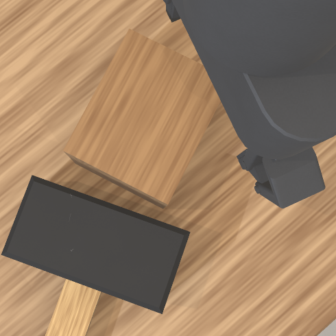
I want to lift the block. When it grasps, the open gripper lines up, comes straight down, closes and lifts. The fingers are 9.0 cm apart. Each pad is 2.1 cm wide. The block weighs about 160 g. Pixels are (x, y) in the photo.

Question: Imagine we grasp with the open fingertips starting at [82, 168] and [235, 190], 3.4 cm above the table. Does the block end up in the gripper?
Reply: No
